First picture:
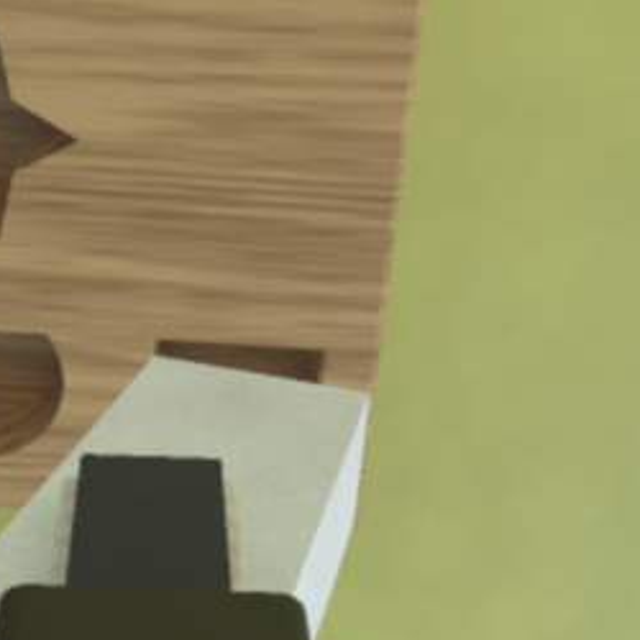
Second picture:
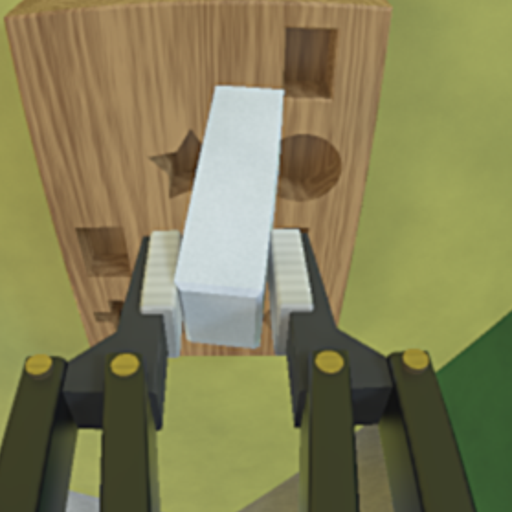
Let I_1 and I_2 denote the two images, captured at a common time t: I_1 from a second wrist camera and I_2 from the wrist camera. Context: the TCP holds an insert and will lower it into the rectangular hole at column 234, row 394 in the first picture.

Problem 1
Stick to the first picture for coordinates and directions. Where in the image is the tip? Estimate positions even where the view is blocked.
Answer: [255, 434]
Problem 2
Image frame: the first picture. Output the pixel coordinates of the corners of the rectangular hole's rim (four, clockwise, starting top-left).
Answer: [154, 341], [321, 352], [312, 444], [150, 434]
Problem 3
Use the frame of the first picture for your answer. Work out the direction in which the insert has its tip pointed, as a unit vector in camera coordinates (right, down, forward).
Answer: [0.30, -0.30, 0.91]
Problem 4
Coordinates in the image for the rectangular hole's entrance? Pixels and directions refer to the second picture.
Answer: [309, 64]
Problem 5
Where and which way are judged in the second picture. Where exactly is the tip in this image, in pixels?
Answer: [250, 122]
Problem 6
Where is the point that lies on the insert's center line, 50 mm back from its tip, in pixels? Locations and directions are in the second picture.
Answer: [226, 279]
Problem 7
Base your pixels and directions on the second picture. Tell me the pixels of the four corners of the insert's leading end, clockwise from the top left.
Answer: [221, 86], [278, 90], [275, 154], [224, 150]
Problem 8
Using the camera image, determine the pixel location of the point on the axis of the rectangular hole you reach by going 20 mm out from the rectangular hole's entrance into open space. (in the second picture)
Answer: [317, 89]
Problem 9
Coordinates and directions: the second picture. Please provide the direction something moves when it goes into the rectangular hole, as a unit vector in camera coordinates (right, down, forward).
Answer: [0.02, -0.72, 0.69]
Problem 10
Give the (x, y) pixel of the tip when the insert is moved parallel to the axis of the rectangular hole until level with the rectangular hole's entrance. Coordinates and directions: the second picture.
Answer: [247, 59]
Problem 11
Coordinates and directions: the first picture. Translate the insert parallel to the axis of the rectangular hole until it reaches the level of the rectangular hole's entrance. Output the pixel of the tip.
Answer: [253, 275]
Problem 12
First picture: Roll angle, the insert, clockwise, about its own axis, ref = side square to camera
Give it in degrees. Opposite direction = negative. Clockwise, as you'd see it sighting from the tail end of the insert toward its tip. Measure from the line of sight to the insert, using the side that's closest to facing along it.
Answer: -21
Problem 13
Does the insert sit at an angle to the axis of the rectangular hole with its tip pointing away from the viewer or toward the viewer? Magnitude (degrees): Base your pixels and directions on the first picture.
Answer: away, 8°
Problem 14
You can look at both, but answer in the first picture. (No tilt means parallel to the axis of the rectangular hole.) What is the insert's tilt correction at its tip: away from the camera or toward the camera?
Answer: The tip needs 8° toward the camera.
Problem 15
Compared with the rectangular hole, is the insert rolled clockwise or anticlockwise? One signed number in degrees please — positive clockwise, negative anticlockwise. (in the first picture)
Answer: 0
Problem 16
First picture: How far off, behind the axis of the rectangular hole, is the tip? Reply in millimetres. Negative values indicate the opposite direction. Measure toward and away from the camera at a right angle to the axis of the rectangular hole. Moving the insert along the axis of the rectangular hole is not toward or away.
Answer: -21
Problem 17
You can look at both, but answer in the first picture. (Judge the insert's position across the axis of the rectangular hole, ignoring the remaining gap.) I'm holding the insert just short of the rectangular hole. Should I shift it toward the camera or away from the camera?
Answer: I should shift it away from the camera.
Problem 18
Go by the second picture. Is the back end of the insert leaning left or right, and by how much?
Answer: Left, 9°
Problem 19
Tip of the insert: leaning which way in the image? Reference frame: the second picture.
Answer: Right
